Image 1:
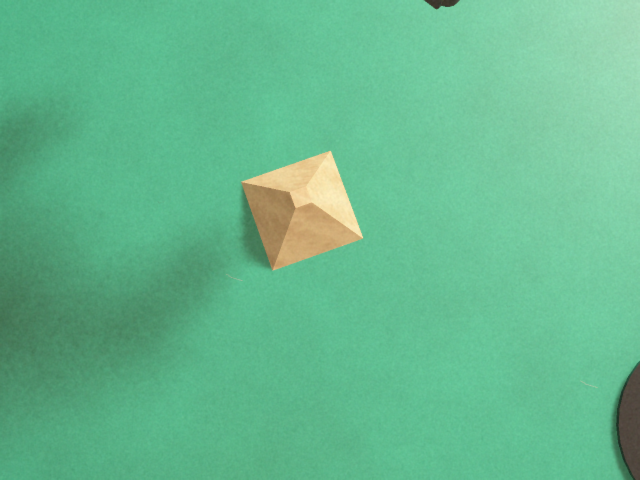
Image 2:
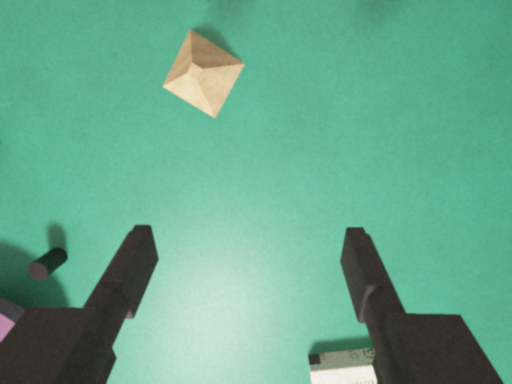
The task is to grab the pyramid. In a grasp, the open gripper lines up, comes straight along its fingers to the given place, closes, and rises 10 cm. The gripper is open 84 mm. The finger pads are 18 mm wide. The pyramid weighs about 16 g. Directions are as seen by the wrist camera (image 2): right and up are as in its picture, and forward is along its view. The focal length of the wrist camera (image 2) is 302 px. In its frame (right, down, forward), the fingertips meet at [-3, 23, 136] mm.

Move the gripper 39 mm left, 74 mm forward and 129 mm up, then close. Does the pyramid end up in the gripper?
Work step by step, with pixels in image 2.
Open fingertips: [135, 40] and [255, 40]
Their height above the table: 18 mm
Way in: clear.
The fingers overlap it by 8 mm from their tips.
They meet a corner or a slope.
That's too steep for friction to hold.
Answer: No
